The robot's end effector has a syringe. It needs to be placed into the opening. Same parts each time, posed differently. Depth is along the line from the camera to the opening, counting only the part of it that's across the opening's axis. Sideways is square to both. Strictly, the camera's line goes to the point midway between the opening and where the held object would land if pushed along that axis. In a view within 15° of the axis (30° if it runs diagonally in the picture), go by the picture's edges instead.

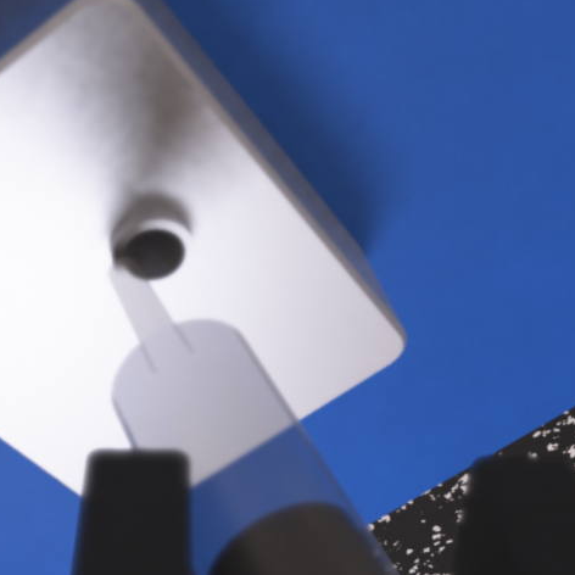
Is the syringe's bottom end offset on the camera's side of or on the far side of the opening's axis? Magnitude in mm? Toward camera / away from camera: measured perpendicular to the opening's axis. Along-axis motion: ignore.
Far side, 0.1 mm

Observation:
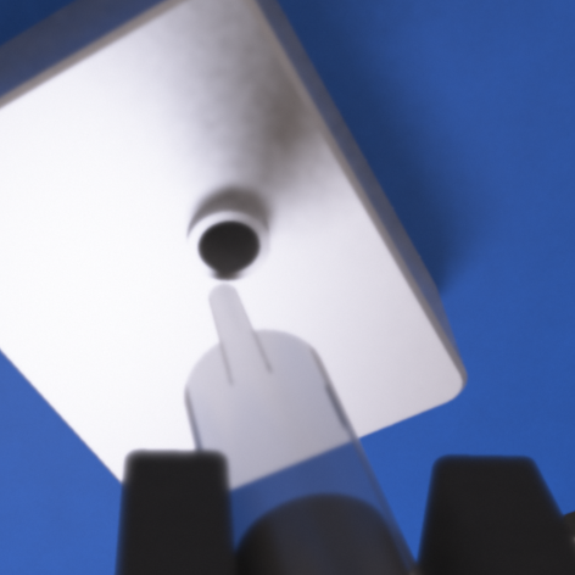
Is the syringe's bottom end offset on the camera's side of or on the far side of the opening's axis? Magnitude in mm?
Far side, 6.3 mm

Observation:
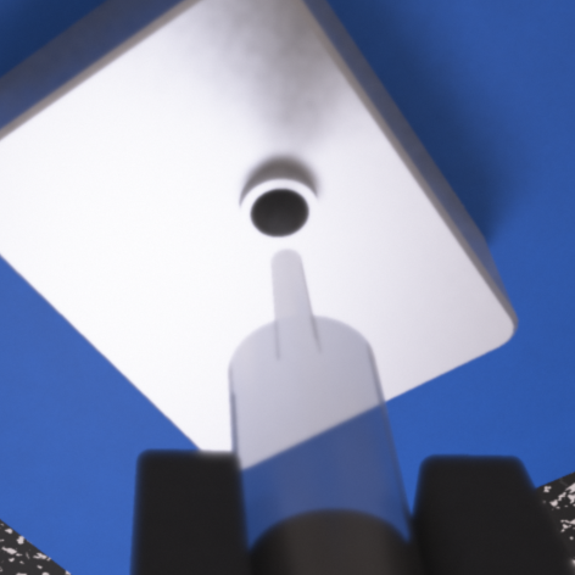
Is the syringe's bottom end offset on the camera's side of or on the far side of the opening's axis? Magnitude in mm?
0.0 mm

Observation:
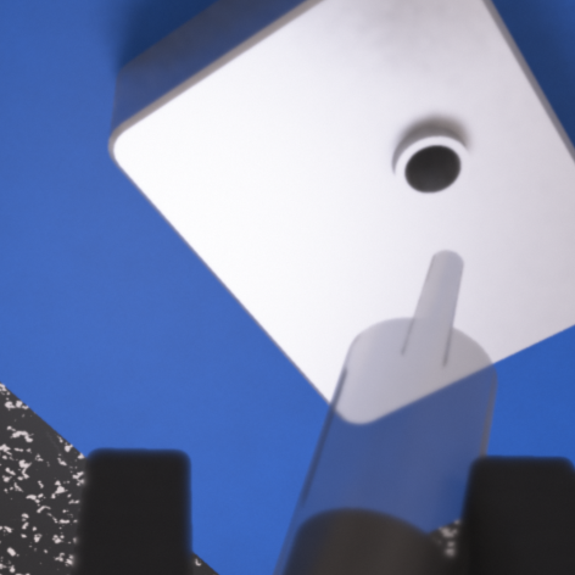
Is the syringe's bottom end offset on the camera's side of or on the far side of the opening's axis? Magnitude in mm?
Camera's side, 2.4 mm

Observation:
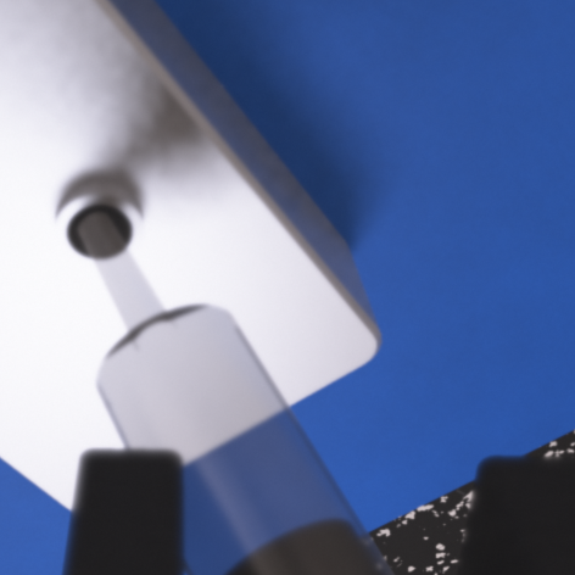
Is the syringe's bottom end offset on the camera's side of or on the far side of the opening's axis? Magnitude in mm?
Camera's side, 1.8 mm

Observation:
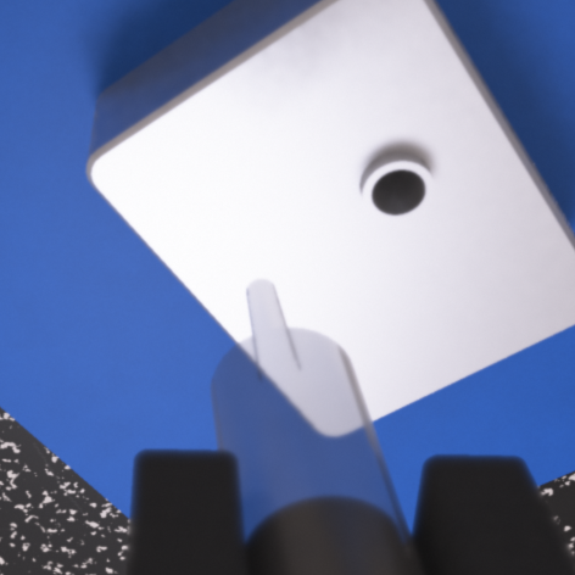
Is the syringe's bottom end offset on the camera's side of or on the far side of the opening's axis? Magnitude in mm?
Camera's side, 5.9 mm

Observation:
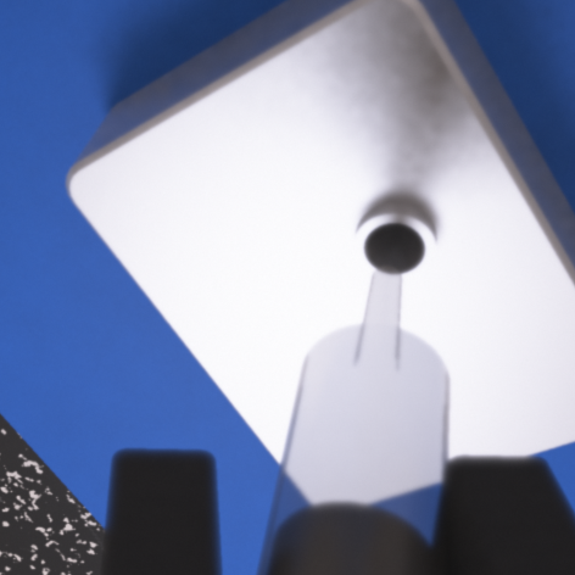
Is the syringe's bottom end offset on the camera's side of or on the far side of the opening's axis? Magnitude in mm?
Far side, 0.5 mm

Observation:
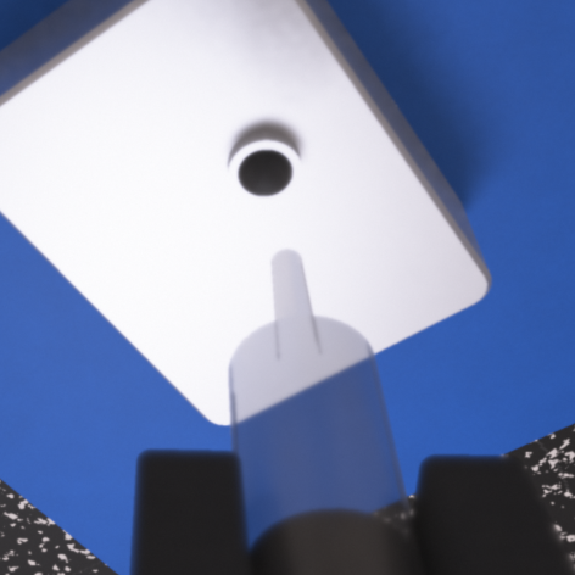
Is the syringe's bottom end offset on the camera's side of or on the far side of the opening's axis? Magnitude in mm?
Camera's side, 0.2 mm
